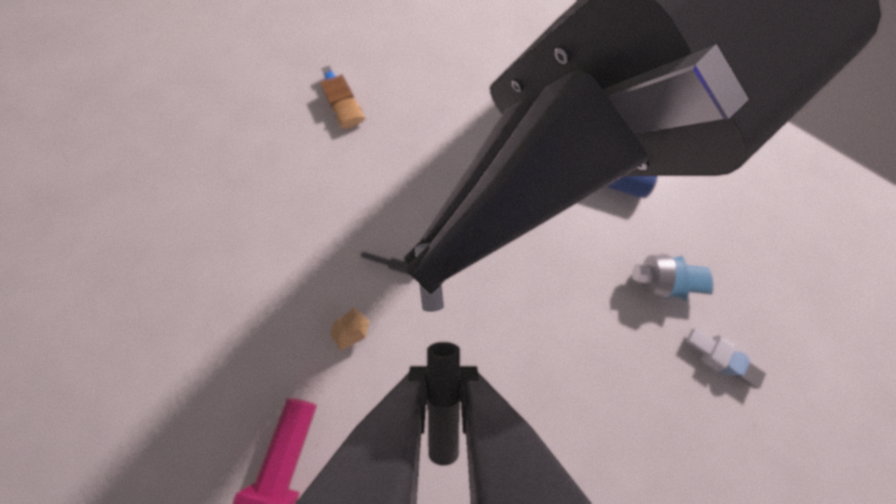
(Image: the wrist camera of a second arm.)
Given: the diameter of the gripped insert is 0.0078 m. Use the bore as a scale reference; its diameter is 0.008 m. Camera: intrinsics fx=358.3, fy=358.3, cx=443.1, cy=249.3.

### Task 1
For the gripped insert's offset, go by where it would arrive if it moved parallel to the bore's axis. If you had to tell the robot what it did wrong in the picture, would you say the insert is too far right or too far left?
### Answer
I'd say it's too far left.
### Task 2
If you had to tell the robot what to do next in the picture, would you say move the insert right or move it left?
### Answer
I'd say move it right.
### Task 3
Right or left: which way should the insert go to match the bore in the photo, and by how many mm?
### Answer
Right, 4 mm
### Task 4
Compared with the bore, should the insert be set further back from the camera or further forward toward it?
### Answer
Further forward
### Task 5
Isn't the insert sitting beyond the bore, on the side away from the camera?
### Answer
Yes
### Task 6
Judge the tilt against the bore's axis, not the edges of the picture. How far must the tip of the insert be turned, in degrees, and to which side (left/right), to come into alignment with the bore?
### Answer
6 degrees, left
